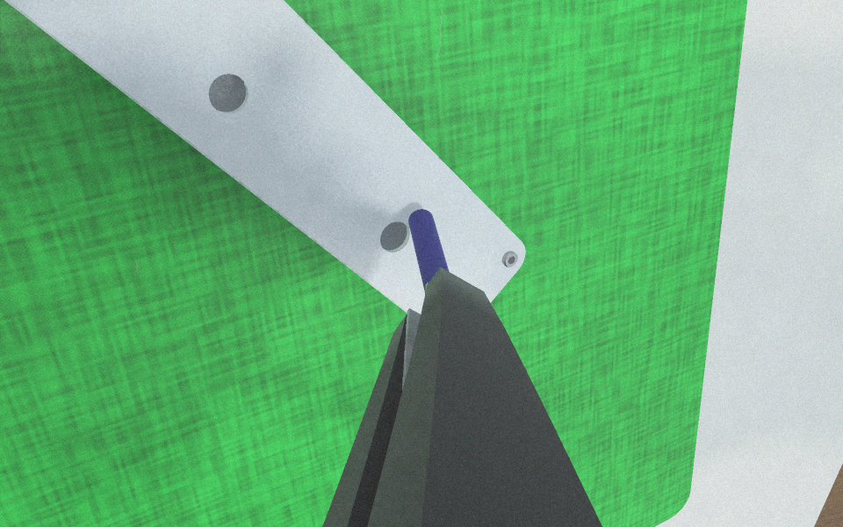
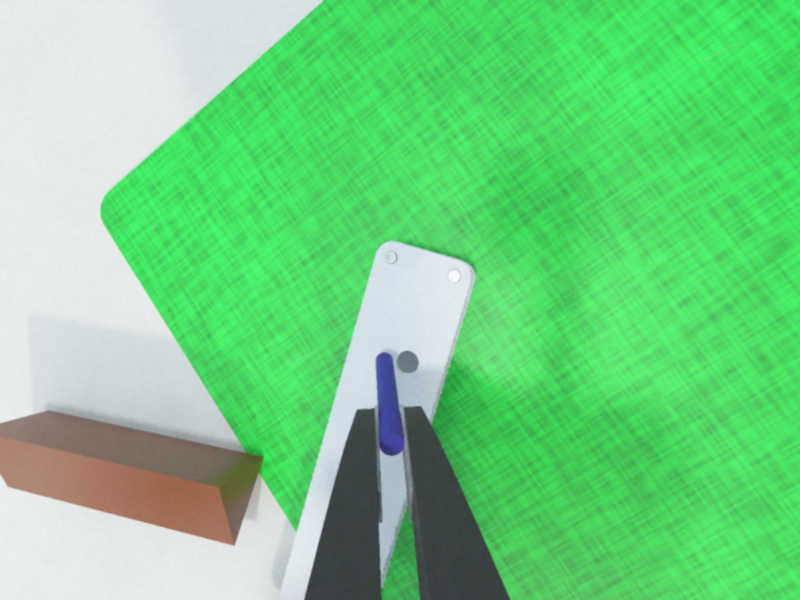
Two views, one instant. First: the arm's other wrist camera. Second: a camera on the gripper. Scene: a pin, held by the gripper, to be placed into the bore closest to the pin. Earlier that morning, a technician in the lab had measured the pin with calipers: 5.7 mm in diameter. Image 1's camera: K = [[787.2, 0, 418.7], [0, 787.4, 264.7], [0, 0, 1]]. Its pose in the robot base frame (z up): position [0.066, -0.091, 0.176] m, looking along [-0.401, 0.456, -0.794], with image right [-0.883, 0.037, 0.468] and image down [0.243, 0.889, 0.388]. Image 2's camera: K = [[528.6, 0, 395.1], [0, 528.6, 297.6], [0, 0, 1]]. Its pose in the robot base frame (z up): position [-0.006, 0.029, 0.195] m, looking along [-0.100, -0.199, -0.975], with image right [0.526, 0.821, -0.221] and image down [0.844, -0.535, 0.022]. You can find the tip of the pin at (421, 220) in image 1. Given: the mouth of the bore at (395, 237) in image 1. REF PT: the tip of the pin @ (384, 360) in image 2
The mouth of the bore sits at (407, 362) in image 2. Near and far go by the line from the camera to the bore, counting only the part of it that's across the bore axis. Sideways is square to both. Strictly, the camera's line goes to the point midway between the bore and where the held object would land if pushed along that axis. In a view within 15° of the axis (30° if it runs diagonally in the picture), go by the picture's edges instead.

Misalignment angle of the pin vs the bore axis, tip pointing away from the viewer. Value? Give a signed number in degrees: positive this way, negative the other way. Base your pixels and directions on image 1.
+11

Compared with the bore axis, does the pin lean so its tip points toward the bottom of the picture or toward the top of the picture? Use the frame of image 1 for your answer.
up

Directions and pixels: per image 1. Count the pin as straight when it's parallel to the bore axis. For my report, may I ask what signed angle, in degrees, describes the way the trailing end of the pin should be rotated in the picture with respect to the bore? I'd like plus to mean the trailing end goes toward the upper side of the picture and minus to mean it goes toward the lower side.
+19°

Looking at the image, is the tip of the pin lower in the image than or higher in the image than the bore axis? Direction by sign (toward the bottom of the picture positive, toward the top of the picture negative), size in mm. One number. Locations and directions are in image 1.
-6.7

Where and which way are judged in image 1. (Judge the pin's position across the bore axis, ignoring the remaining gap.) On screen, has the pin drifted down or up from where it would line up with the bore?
Up
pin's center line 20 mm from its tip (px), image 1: (433, 267)
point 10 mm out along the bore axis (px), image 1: (415, 253)
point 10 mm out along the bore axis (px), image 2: (400, 366)
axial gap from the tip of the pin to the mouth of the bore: 4.8 mm
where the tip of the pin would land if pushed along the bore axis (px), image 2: (387, 358)
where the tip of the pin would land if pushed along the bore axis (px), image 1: (411, 213)
